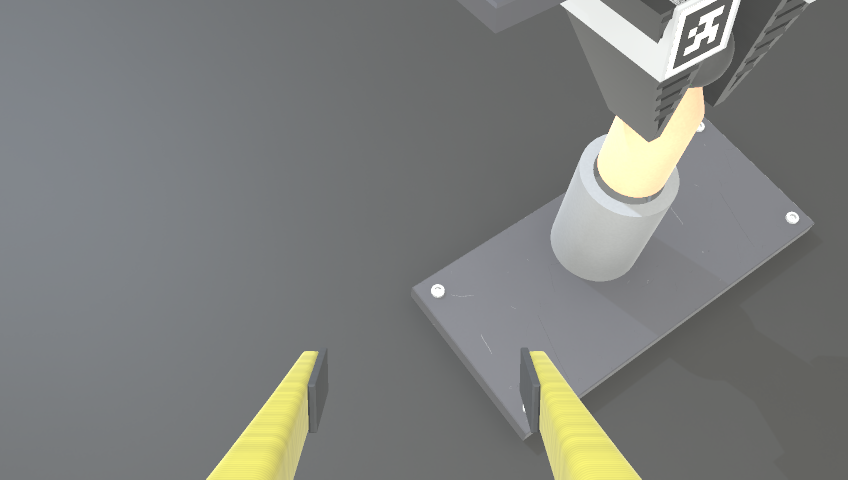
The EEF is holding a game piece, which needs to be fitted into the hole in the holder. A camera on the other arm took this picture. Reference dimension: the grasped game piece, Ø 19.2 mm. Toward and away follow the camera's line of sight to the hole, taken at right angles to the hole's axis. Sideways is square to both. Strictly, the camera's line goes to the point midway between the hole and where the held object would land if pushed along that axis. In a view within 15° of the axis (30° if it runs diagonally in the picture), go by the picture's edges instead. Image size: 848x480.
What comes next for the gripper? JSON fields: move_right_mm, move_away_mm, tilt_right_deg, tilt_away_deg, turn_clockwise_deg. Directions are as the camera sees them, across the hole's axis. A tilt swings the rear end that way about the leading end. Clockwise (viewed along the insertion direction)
{"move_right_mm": 0.0, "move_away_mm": -0.2, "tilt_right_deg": 0, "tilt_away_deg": 0, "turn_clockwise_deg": 0}
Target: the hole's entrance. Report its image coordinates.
x=629, y=173
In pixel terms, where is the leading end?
x=631, y=168
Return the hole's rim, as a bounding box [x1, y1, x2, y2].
[593, 143, 665, 204]
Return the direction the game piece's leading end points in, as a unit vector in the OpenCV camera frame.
[-0.07, 0.48, 0.87]
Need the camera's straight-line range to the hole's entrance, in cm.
24.0 cm
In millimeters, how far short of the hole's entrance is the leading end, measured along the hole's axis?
2.2 mm
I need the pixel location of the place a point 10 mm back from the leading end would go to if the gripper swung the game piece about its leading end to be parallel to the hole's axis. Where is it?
x=642, y=146
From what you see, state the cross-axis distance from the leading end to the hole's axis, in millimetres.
0.2 mm
